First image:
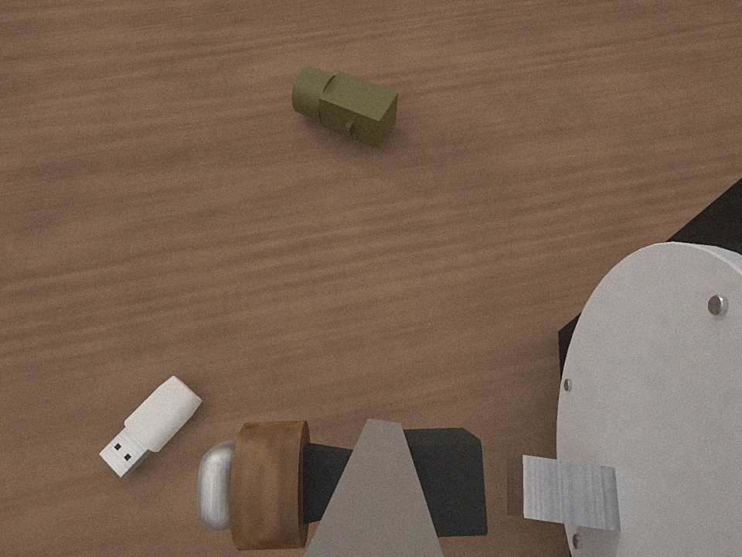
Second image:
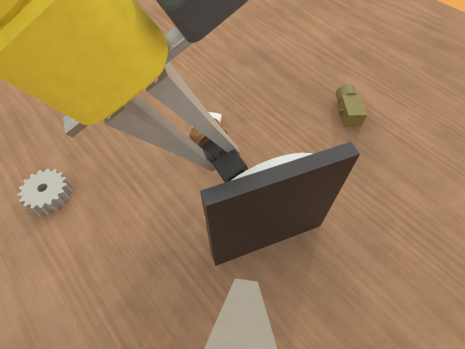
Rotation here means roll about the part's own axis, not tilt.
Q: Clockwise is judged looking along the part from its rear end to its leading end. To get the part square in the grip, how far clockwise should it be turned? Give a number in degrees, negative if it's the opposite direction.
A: 14

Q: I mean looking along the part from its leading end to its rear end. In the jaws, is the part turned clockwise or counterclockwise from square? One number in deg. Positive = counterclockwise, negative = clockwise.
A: -14

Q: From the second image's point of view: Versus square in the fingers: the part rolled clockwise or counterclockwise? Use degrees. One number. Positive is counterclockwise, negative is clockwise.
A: -14
